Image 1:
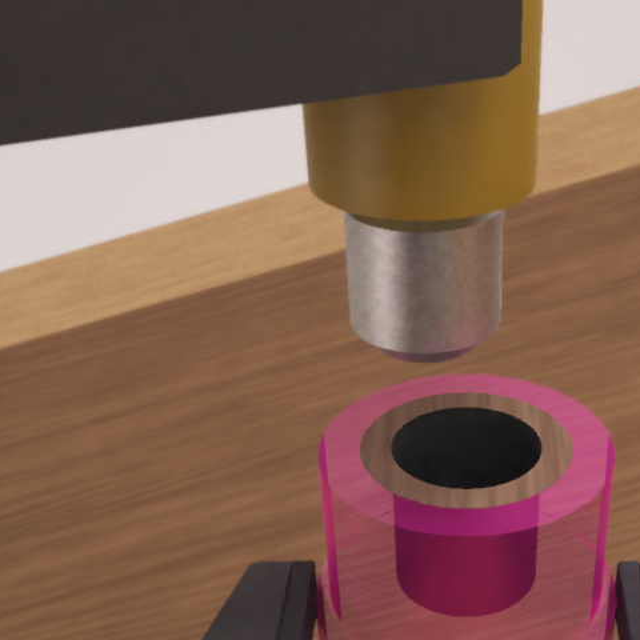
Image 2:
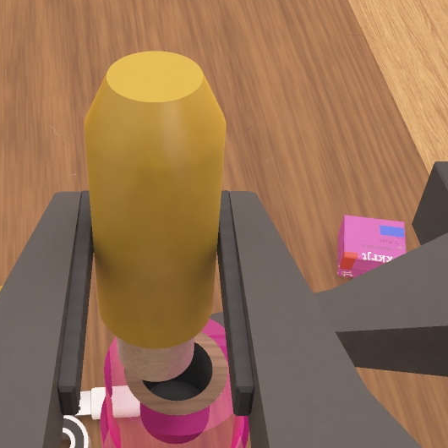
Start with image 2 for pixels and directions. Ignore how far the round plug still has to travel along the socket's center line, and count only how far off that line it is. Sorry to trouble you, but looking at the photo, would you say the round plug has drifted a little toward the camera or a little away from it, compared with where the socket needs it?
toward

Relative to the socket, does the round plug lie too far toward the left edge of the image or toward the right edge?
It lies too far toward the left edge.

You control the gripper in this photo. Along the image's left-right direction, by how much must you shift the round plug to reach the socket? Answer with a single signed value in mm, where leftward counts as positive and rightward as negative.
-3.5 mm

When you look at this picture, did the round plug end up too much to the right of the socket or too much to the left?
left
